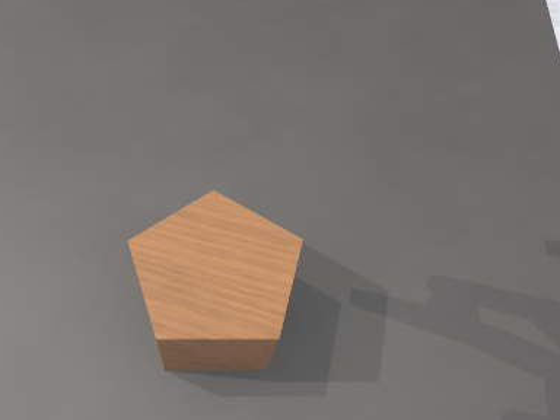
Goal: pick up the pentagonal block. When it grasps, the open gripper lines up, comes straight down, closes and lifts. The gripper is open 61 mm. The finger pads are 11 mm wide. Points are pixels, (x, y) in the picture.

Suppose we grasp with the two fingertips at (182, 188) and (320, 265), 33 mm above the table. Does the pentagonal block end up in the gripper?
Yes
